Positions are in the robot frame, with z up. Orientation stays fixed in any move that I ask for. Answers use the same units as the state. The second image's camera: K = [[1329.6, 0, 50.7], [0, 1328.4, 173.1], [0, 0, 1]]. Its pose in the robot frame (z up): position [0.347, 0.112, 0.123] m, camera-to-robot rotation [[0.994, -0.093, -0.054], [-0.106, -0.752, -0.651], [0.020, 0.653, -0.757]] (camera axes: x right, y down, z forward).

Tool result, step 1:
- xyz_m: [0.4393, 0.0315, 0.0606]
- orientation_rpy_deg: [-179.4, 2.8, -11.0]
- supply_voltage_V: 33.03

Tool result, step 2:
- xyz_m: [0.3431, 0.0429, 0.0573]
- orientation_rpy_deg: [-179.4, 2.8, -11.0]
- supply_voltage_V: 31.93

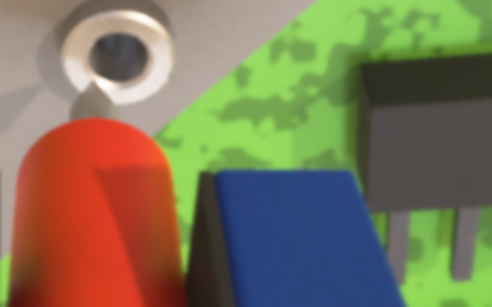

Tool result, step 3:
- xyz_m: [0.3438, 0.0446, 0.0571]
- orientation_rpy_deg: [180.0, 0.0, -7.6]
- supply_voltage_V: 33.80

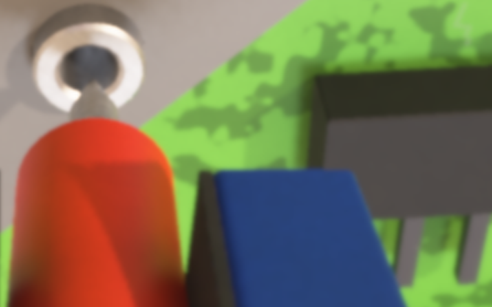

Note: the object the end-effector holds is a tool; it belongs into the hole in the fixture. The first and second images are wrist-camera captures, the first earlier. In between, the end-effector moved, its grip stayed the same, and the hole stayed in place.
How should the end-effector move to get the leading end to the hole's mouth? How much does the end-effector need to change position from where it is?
[-0.0003, -0.0010, -0.0031]
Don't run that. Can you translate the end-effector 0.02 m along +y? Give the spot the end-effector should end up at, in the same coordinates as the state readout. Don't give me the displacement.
[0.3438, 0.0646, 0.0571]
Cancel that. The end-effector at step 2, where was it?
[0.3431, 0.0429, 0.0573]
